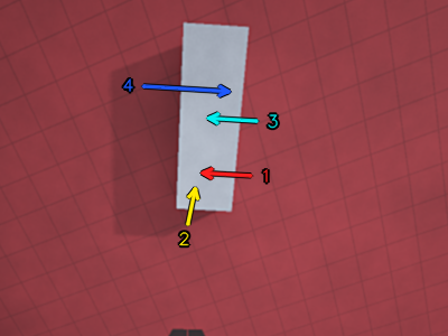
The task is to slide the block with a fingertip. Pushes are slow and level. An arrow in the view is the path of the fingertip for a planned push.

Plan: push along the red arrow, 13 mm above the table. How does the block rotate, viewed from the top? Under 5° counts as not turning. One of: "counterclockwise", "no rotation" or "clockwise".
clockwise
